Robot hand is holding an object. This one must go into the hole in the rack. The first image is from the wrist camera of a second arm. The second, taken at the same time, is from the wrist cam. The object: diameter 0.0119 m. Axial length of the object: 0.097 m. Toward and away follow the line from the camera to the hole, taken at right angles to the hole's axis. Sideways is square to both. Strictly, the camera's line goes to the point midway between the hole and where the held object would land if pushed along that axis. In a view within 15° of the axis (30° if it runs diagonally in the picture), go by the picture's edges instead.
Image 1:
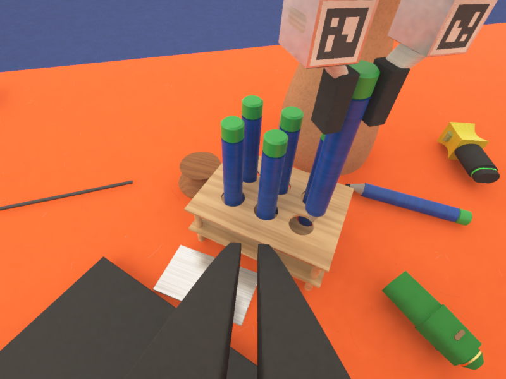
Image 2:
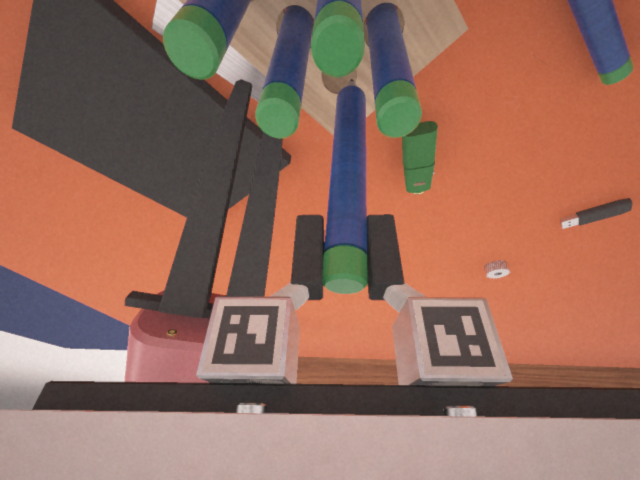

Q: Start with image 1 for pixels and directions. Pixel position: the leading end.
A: (310, 222)

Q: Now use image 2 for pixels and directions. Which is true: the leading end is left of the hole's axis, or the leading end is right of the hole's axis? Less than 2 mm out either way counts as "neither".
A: right

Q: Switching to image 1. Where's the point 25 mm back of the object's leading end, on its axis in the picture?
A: (319, 197)

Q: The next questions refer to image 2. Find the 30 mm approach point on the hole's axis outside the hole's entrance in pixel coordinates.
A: (338, 117)

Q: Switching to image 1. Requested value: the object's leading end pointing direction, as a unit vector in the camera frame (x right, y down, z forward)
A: [-0.02, 0.64, 0.77]

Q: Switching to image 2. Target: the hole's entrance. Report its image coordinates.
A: (339, 76)

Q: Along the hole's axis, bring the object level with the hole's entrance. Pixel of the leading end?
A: (351, 79)

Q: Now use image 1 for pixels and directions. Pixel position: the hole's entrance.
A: (301, 224)

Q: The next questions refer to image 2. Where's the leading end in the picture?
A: (351, 80)

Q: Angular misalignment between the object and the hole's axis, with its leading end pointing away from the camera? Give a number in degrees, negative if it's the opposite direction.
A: -1

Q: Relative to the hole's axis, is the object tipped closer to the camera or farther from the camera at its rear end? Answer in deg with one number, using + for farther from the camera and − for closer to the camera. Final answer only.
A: 1

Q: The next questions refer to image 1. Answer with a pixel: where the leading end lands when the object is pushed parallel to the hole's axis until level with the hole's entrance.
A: (310, 223)

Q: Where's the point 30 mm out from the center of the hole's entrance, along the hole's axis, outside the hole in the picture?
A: (311, 192)

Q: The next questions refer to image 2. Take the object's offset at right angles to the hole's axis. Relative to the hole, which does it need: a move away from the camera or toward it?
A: toward

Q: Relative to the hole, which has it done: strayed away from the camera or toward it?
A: away

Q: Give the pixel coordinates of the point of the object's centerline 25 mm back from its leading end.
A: (350, 115)

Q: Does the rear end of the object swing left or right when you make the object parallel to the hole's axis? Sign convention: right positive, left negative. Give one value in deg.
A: 2

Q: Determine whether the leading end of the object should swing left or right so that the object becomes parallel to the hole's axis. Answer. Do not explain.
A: left
